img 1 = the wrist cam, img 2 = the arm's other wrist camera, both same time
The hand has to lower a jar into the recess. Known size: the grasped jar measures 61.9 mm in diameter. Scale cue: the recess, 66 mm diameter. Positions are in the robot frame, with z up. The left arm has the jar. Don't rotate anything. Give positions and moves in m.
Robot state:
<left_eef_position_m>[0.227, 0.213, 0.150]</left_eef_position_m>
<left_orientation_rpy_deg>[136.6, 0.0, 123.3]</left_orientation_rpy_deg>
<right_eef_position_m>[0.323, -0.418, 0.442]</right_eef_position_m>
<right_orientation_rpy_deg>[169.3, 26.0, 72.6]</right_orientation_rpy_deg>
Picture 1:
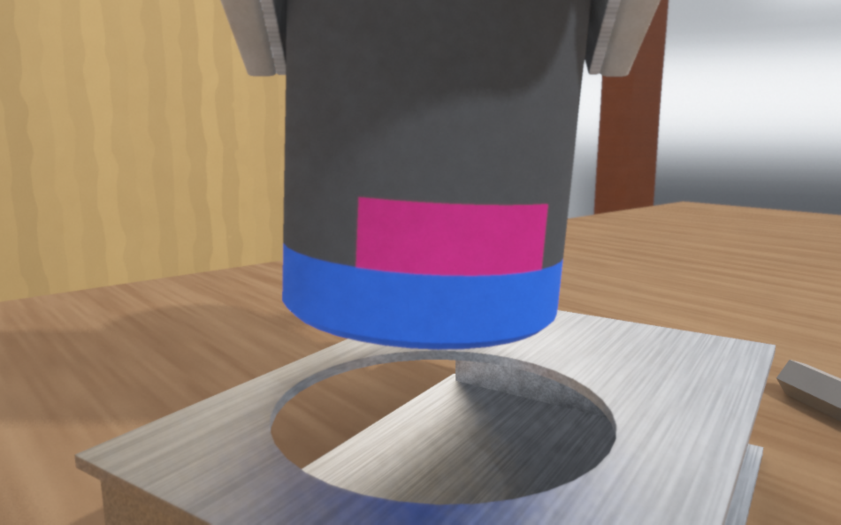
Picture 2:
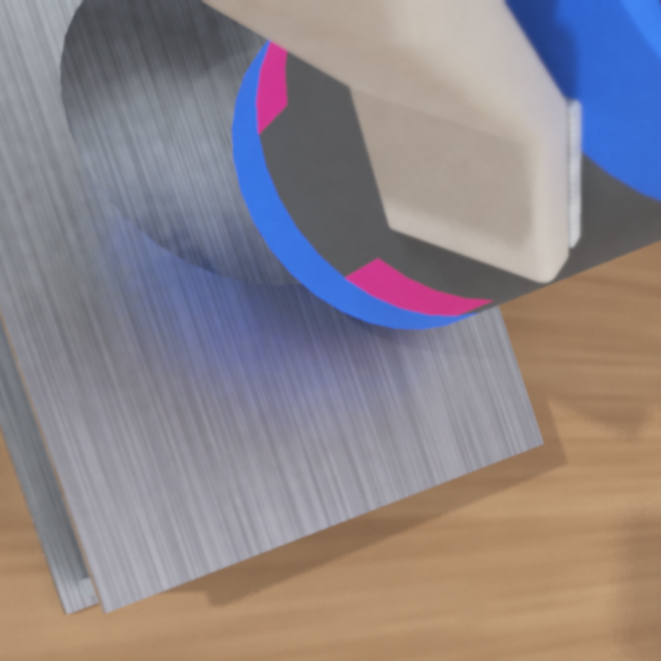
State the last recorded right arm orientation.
[169.3, 26.0, 72.6]
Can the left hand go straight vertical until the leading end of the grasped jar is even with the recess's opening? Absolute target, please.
[0.227, 0.213, 0.136]
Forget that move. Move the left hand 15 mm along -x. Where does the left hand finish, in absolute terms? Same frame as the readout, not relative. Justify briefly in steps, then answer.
Now at [0.227, 0.213, 0.150]
Move by [-0.015, 0.000, 0.000]
x: 0.227 - 0.015 = 0.212
y: 0.213 + 0.000 = 0.213
z: 0.150 + 0.000 = 0.150
=> [0.212, 0.213, 0.150]
